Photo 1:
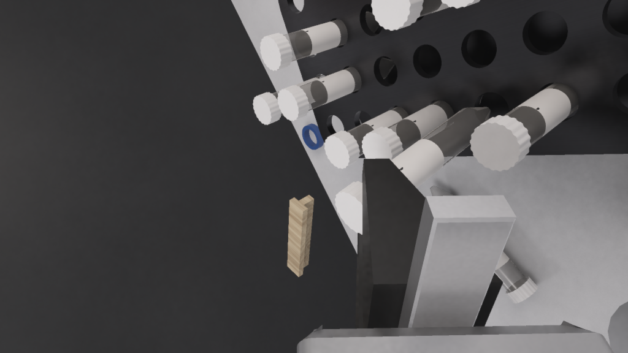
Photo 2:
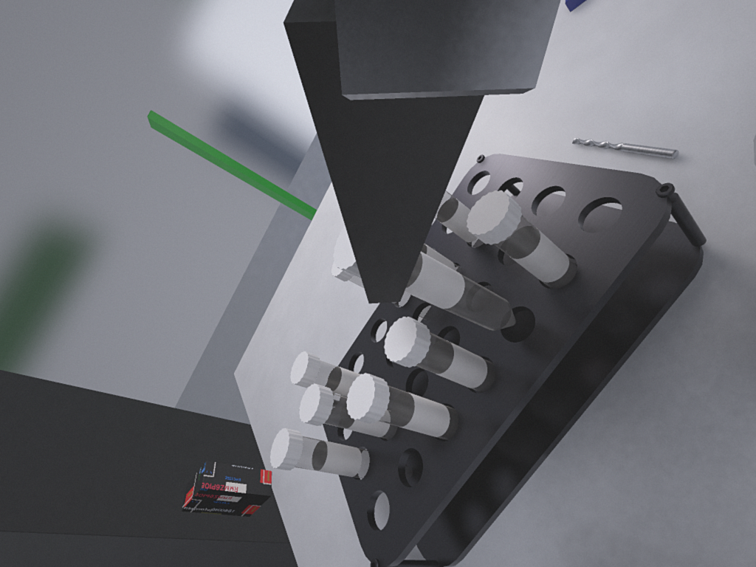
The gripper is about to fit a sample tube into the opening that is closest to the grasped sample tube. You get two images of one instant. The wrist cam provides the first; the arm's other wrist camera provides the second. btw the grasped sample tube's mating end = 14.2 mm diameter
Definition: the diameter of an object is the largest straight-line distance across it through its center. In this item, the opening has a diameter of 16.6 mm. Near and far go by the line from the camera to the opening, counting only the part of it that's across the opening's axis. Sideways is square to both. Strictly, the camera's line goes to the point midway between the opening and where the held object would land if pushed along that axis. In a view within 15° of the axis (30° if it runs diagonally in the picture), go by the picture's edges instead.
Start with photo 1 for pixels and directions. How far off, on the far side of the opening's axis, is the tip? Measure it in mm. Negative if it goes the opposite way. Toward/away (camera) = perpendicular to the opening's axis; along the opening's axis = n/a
0
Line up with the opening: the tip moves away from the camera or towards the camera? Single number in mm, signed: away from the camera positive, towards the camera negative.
0
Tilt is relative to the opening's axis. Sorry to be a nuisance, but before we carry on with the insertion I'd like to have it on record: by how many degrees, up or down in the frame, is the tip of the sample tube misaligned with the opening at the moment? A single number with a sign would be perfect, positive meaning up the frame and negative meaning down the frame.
+4°
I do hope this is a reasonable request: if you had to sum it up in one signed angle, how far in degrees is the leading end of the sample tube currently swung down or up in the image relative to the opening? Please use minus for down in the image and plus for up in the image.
+4°
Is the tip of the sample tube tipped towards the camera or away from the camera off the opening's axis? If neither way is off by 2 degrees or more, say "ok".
Towards
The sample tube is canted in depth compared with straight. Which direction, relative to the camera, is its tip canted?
Toward the camera
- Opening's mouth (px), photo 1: (491, 109)
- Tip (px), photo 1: (486, 110)
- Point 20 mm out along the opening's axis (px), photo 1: (467, 124)
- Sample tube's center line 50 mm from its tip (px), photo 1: (418, 162)
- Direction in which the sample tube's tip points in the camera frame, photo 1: [0.73, -0.49, 0.48]
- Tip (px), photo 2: (511, 321)
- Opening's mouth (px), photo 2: (517, 324)
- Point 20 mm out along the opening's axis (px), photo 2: (489, 306)
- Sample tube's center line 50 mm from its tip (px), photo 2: (436, 283)
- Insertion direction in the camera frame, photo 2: [0.76, 0.40, 0.51]
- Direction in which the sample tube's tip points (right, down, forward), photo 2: [0.75, 0.33, 0.58]
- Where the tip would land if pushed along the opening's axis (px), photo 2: (515, 324)
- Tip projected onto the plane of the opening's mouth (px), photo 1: (490, 108)
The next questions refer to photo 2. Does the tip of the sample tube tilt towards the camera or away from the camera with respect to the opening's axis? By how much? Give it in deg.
Away, 5 degrees
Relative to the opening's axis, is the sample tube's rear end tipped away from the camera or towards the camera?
Towards
